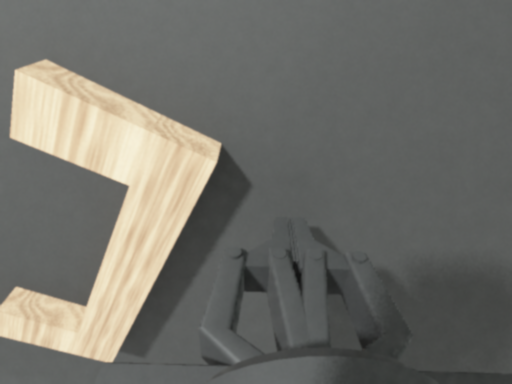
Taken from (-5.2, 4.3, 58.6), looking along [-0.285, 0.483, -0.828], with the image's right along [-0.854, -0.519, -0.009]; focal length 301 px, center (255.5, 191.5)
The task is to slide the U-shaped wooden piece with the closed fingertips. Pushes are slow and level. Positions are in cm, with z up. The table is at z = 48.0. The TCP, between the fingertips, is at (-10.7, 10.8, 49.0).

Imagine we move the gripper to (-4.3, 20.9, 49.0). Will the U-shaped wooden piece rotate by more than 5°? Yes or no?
Yes

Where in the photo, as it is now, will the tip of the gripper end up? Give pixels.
(76, 305)

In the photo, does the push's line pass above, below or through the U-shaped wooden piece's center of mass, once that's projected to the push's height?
Below it

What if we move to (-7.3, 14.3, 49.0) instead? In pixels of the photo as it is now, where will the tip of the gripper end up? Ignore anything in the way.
(179, 250)

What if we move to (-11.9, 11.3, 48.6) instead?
(303, 242)
